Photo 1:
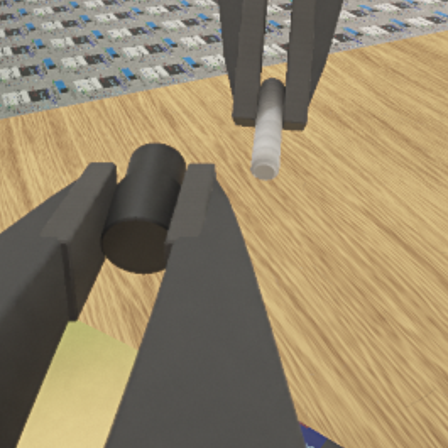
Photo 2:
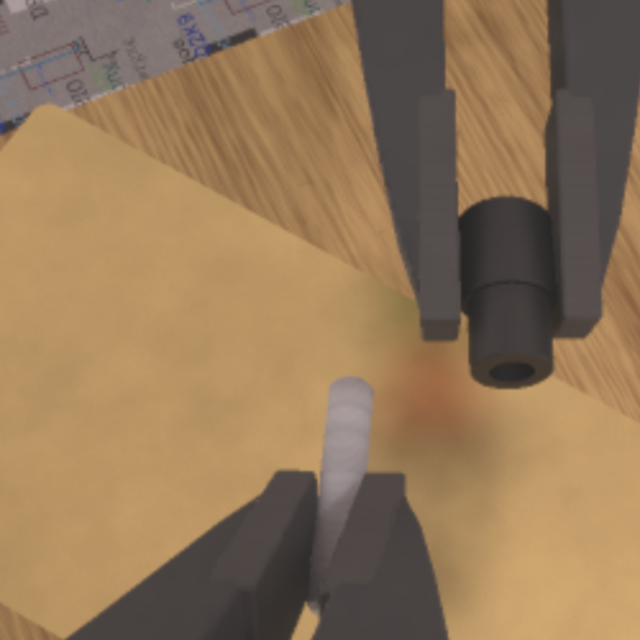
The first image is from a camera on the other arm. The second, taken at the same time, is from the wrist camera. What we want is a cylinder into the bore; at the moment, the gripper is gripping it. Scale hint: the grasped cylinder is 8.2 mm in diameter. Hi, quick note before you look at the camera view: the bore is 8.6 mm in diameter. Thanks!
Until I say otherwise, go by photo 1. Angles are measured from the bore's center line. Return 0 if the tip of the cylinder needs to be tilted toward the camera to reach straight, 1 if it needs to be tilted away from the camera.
0
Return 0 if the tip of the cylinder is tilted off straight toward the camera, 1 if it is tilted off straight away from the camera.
1
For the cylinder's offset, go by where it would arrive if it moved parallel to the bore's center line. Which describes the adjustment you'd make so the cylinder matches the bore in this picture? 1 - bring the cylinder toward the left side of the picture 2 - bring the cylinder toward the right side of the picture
1
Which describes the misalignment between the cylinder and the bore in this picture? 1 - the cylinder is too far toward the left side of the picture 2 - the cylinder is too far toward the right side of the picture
2
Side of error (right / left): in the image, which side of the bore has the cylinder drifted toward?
Right
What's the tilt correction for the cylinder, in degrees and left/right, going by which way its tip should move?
3° right
